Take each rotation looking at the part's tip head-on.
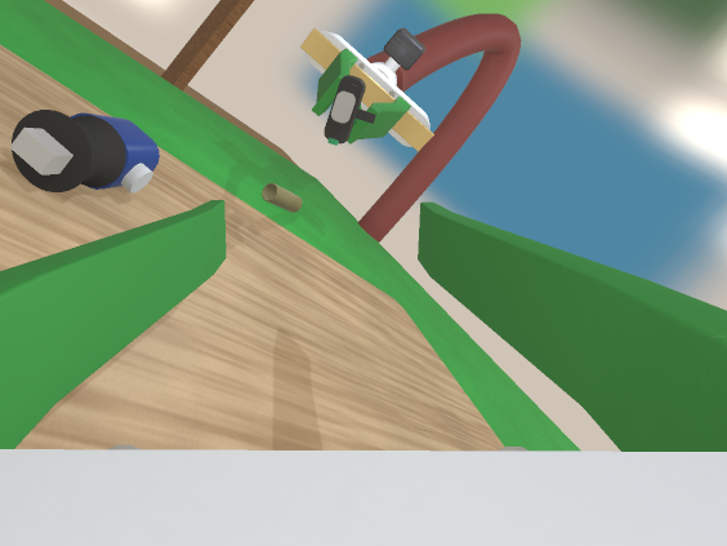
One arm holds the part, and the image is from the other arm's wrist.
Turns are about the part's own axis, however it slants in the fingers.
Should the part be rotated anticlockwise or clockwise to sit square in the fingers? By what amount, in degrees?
22° clockwise
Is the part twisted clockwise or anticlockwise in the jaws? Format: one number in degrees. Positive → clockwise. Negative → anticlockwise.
-22
